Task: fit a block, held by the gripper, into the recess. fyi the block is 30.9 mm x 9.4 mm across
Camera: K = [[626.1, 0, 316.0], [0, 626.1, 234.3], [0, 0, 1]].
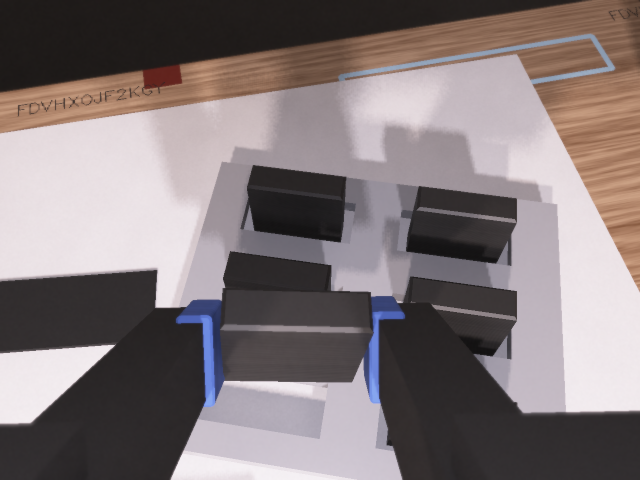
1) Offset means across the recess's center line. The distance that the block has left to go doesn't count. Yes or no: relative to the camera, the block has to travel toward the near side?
No

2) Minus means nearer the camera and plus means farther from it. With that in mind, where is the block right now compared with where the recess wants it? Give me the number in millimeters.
-3.7 mm

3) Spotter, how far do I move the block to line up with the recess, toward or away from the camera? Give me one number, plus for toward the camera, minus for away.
-3.7 mm

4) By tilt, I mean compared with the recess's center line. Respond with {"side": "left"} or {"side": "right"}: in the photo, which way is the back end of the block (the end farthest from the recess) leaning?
{"side": "right"}

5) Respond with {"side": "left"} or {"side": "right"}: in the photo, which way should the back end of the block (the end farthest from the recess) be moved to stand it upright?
{"side": "left"}

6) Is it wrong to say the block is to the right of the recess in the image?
No

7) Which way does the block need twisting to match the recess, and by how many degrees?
Clockwise, 10°
